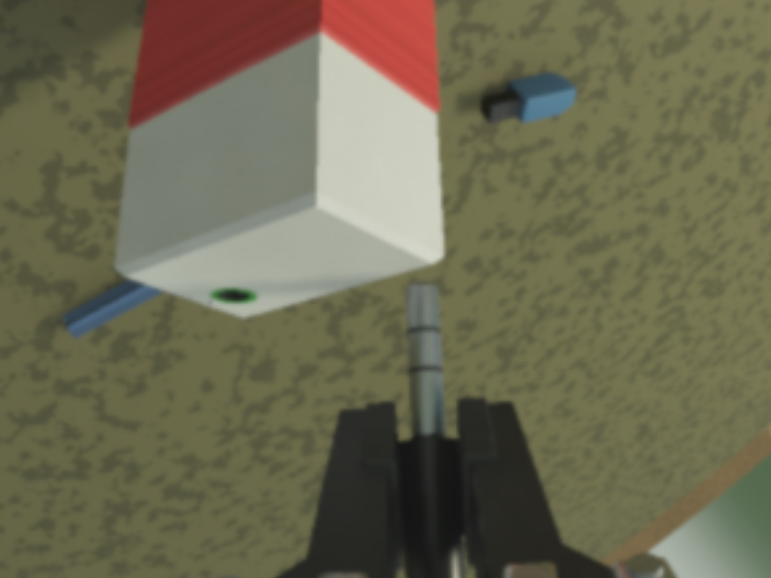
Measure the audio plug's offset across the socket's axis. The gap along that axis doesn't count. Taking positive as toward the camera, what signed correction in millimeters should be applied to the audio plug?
-10.2 mm

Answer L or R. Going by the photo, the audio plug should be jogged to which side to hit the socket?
L

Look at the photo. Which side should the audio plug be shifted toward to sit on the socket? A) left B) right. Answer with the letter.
A

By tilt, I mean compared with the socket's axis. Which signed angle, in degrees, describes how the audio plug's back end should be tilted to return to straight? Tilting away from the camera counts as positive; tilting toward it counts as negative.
-2.5°
